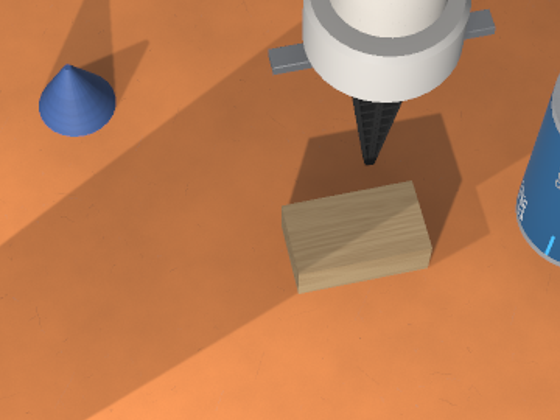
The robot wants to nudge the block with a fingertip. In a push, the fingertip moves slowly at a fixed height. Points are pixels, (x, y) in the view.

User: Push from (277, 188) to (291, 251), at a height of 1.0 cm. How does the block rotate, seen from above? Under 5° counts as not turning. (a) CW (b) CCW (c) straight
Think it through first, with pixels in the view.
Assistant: In the view, it goes mostly down.
The center of mass is at (355, 237).
The push's line passes left of the center of mass.
Pushing down, left of the center of mass, turns it counterclockwise.
Answer: b
